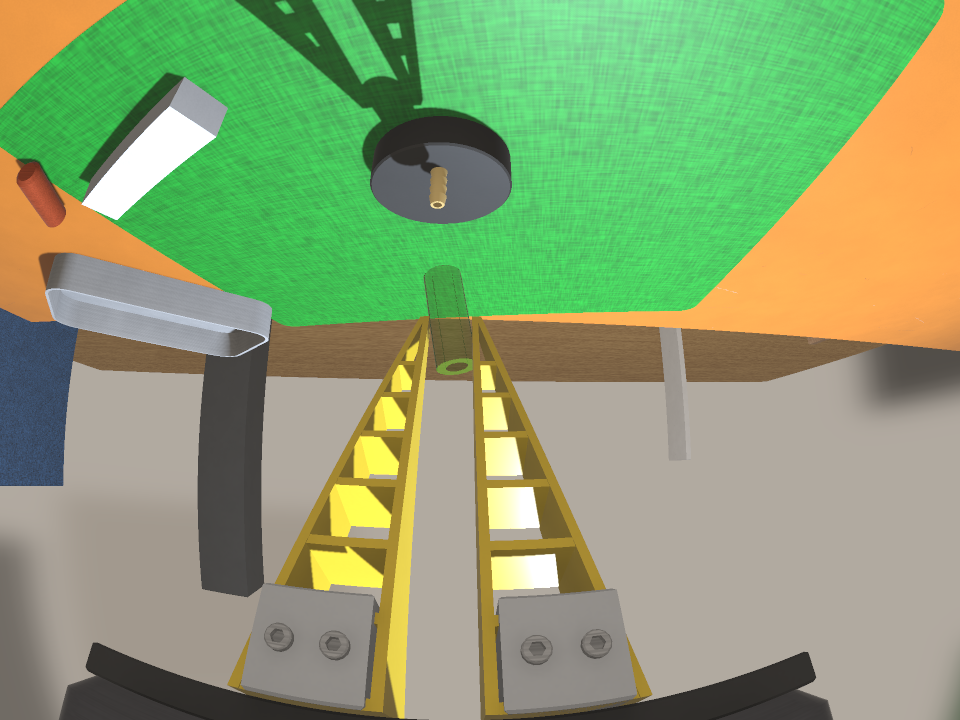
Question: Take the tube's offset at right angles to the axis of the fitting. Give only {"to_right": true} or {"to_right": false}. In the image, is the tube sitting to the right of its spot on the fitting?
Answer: {"to_right": true}
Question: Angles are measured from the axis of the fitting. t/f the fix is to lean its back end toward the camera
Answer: false
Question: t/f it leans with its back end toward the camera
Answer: true
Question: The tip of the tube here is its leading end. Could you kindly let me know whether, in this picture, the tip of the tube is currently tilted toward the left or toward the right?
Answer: The tip is tilted toward the left.
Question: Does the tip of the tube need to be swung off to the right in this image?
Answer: Yes.
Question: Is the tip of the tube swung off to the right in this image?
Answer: No.
